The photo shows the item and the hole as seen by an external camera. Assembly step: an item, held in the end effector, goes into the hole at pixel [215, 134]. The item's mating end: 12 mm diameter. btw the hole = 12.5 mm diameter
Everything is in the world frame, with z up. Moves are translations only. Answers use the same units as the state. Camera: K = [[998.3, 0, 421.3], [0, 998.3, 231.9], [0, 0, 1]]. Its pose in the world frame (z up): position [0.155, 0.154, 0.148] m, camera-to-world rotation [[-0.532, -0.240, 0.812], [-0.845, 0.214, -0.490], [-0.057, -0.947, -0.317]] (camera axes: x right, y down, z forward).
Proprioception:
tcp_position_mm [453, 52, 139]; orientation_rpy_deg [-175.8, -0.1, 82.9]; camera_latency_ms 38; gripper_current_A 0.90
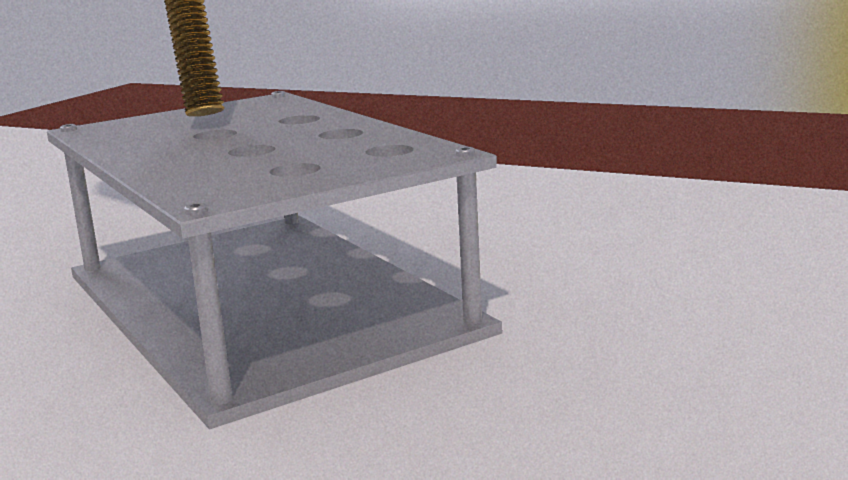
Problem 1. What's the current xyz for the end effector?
[453, 52, 139]
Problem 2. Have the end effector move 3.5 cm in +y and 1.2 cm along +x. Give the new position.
[465, 87, 139]
